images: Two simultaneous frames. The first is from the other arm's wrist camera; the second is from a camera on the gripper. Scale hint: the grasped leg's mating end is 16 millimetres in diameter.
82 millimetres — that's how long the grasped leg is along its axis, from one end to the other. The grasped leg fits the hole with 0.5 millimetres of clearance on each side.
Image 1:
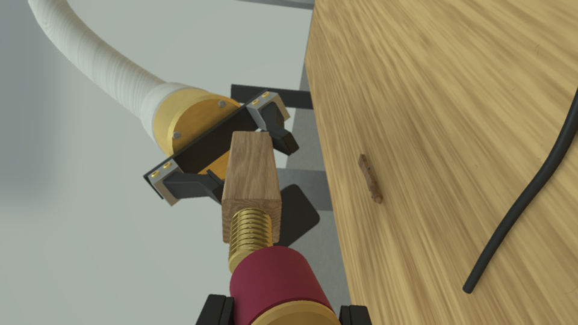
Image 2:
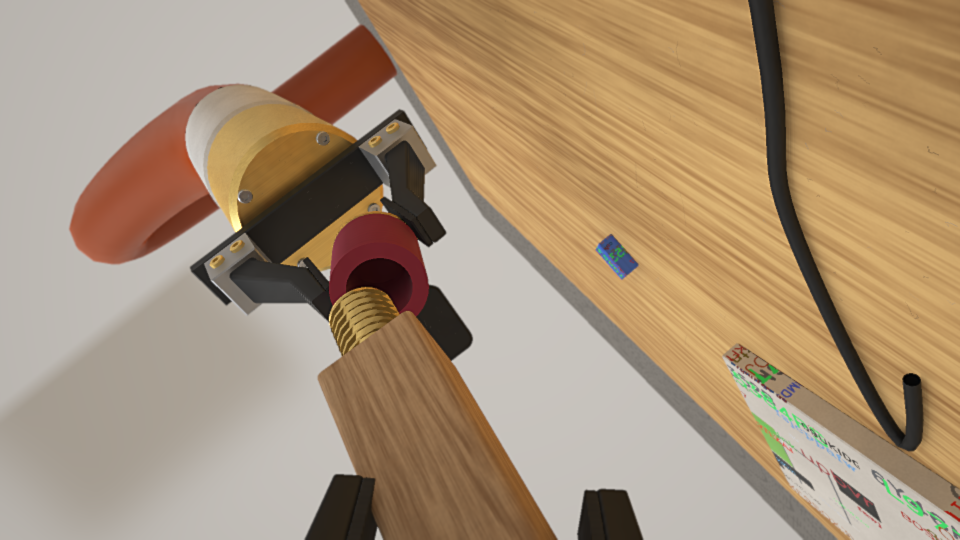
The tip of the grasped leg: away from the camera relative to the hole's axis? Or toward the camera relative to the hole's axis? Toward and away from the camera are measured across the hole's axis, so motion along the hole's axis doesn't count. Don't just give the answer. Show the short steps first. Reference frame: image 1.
Tip at (251, 266), hole at (271, 283)
Gap along the axis ≈ 13.5 mm
Pushed straight in, it lands at (257, 291)
Its miss has a component of 3.3 px away from the camera
Scale that way ≈ 2.73 px/mm
Offset = 3.3 / 2.73 = 1.2 mm
=> away
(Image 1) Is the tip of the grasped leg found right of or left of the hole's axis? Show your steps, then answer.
Tip at (251, 266), hole at (271, 283)
Gap along the axis ≈ 13.5 mm
Pushed straight in, it lands at (257, 291)
Its miss has a component of 15.6 px left
Scale that way ≈ 3.35 px/mm
Offset = 15.6 / 3.35 = 4.7 mm
=> left
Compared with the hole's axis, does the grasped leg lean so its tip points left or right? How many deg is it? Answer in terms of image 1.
12° left
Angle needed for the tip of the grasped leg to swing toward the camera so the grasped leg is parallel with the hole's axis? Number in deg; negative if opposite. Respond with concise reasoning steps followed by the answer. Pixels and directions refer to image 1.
Tip at (251, 266)
50 mm back along its center line: (251, 182)
If it were straight, that would be at (235, 206)
The difference has a component of 20.3 px toward the camera
At about 2.01 px/mm, that's 20.3 / 2.01 = 10.1 mm
Its back end leans asin(10.1 / 50) = 12° that way, so its tip points away from the camera
=> 12
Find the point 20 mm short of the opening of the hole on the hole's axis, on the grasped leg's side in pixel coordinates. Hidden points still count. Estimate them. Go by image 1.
(260, 249)
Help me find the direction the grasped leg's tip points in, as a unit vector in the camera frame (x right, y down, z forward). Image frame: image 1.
[0.08, 0.52, -0.85]
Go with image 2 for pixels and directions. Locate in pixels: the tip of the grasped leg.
(361, 314)
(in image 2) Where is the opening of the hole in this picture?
(379, 288)
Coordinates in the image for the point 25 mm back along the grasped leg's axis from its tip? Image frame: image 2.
(394, 380)
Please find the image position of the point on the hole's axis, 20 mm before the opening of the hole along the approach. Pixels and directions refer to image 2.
(382, 325)
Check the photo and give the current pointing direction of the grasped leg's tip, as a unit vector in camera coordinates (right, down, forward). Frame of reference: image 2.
[-0.42, -0.48, 0.77]
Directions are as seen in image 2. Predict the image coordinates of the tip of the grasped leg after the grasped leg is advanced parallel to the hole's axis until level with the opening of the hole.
(360, 290)
